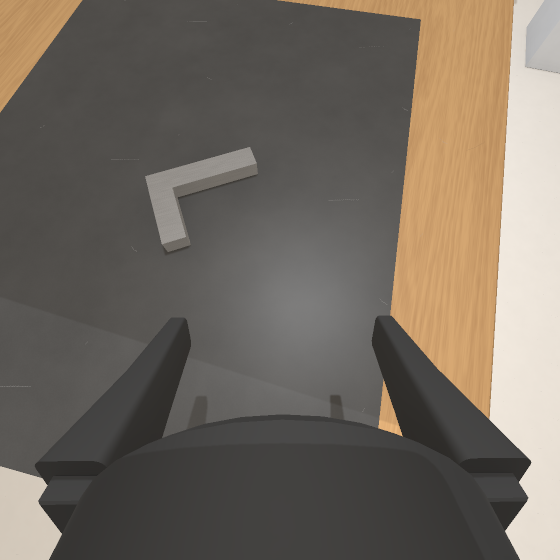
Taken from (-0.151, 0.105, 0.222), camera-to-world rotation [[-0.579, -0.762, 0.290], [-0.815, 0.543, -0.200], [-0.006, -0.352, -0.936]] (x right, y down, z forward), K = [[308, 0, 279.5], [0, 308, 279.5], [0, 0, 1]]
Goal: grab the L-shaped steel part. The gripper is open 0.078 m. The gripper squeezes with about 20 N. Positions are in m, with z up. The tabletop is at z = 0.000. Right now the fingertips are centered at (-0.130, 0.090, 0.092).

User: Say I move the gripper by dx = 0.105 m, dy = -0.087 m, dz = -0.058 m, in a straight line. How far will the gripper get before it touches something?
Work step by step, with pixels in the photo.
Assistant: Path of the gripper's tip: (281, 330) to (295, 166)
Height above the table: 0.092 m to 0.035 m
Nothing is in the way.
Answer: All the way

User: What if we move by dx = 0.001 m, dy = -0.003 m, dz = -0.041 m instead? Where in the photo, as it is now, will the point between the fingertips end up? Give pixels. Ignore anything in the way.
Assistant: (284, 341)

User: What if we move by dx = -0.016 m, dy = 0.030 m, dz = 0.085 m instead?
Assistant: (161, 433)

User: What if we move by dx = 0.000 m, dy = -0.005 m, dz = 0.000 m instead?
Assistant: (291, 323)
